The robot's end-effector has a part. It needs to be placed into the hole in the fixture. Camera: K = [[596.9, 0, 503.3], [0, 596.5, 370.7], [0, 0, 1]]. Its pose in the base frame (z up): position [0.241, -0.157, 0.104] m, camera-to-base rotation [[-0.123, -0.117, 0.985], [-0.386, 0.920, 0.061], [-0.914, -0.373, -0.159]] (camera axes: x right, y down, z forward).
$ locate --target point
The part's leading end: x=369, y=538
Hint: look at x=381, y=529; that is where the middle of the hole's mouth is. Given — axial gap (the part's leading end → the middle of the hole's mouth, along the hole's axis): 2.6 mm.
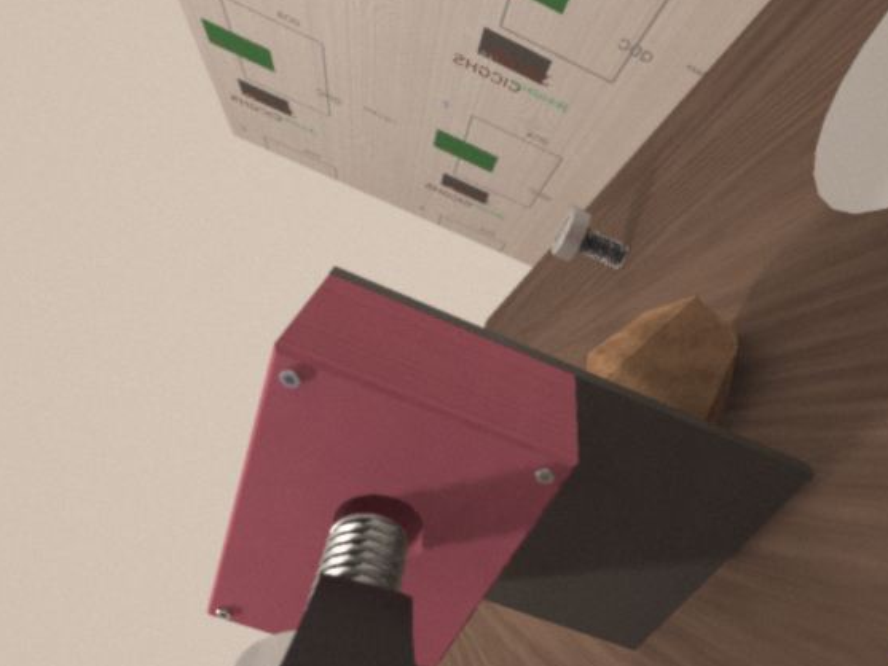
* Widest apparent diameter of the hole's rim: 82 px
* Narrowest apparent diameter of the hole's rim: 55 px
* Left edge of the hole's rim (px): x=341, y=518
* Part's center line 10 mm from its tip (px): x=361, y=571
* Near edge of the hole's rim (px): x=390, y=502
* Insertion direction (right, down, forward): [0.08, -0.55, 0.83]
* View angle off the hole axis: 50°
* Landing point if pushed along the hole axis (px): x=372, y=530
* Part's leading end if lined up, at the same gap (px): x=379, y=537
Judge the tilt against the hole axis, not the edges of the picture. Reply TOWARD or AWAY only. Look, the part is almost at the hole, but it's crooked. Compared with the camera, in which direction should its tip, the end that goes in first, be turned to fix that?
TOWARD
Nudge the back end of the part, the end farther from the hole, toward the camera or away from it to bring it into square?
Away from it
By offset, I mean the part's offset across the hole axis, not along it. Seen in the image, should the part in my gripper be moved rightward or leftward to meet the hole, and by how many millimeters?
Rightward, 2.1 mm
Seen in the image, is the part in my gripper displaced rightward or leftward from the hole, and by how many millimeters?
Leftward, 2.1 mm
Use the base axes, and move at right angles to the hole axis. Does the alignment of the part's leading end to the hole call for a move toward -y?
Yes
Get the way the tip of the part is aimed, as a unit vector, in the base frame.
[0.90, -0.44, 0.06]
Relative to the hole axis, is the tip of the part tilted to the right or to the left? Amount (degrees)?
4° left
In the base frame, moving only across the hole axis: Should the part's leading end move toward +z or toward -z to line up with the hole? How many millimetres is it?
2.0 mm -z
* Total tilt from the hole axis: 5°
